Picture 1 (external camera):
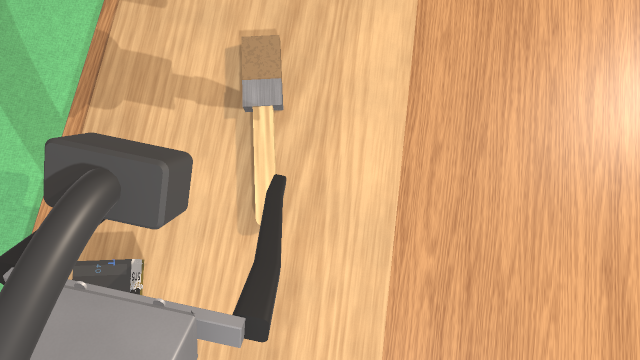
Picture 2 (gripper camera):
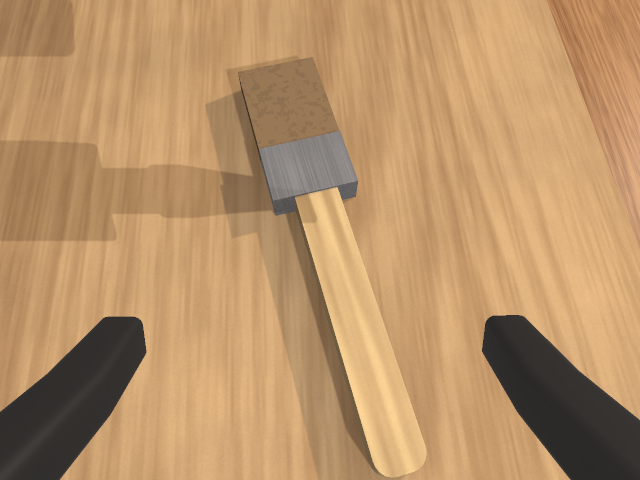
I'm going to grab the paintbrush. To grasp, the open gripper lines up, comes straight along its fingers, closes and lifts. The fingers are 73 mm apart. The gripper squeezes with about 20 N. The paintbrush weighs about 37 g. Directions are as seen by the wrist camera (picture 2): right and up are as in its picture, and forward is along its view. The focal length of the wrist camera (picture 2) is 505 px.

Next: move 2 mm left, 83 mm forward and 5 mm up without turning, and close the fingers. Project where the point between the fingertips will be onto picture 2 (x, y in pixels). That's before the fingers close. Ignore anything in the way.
(312, 281)

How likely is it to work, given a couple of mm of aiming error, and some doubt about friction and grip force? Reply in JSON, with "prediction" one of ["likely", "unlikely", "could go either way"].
{"prediction": "likely"}

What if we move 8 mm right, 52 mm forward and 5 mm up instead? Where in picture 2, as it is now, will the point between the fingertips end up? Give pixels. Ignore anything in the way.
(340, 289)

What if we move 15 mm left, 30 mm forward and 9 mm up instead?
(260, 282)
